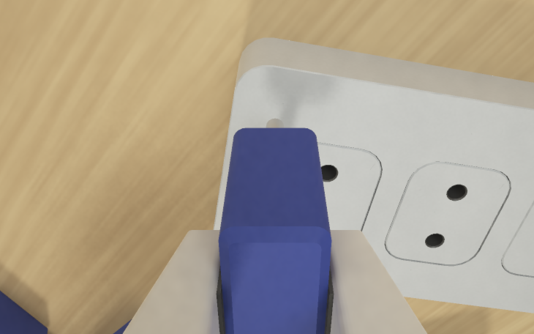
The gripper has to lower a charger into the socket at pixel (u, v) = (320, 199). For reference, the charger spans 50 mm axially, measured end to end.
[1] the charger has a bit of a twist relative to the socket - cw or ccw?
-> ccw

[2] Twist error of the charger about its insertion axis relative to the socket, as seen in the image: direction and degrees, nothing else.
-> counterclockwise 10°

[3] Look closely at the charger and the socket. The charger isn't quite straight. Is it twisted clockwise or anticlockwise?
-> anticlockwise

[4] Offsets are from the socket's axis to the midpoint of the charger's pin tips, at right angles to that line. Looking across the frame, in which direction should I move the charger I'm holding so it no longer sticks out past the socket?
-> To the right.

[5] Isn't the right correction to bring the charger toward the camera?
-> No
